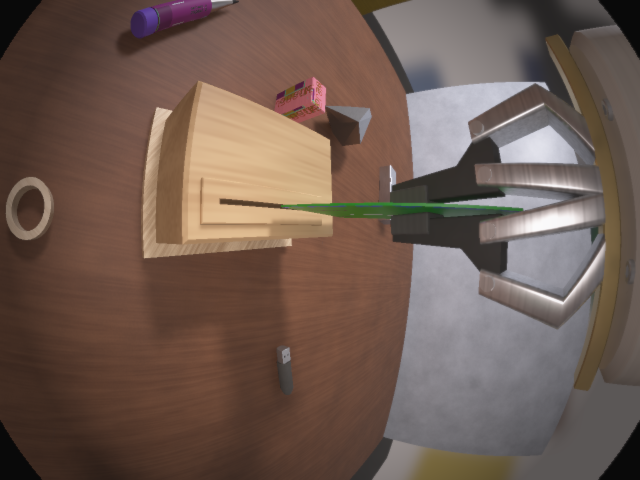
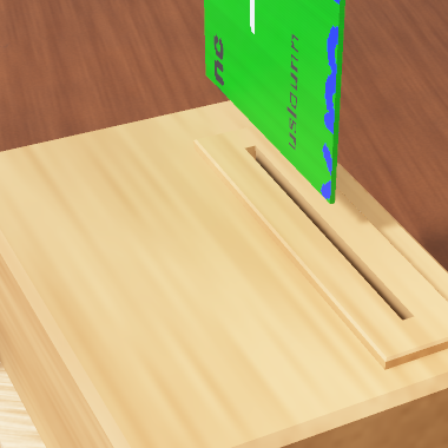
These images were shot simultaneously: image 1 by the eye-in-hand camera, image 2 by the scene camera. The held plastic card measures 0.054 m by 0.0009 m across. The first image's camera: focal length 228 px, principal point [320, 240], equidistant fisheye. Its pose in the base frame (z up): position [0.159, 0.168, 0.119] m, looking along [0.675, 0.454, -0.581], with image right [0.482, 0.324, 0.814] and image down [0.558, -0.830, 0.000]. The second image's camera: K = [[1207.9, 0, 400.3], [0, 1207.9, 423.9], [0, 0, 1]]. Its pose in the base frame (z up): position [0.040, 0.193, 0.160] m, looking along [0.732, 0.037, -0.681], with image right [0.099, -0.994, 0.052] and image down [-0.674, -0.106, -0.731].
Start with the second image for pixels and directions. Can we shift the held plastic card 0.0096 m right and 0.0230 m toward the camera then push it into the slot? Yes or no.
No. Tilt the held plastic card's tail end 4° toward the camera, pivoting on its tip. Twist it 2° counterclockwise, as seen from its tail end. Then make that move, and guide it straight in.
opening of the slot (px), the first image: [276, 205]
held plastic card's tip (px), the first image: [316, 212]
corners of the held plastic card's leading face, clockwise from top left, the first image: [283, 205], [340, 216], [340, 217], [282, 207]
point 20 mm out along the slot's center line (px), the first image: [313, 200]
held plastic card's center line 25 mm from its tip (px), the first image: [363, 212]
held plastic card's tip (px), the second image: [264, 134]
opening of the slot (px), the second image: [322, 225]
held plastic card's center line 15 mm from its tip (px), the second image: [265, 51]
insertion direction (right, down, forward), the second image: [-0.05, 0.73, 0.68]
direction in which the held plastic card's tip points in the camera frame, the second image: [-0.08, 0.78, 0.62]
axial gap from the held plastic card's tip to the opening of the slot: 0.0034 m
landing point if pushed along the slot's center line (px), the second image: [265, 151]
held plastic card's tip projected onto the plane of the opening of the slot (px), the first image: [311, 212]
